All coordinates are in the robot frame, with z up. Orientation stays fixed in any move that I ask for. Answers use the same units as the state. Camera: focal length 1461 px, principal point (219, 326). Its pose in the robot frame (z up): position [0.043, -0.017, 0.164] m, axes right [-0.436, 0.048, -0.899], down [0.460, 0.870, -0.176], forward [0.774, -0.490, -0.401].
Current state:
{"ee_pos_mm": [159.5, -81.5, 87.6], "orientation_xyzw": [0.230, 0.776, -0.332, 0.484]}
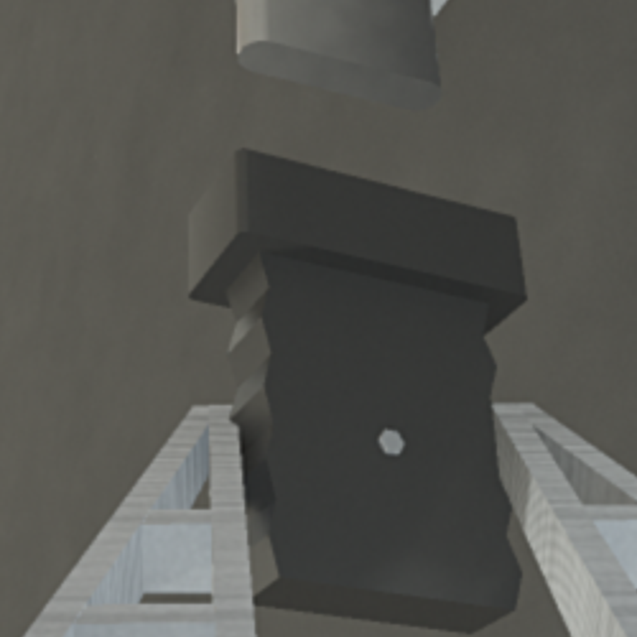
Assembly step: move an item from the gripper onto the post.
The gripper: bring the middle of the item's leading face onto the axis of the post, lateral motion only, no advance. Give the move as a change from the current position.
[-2.3, 0.0, 1.6]
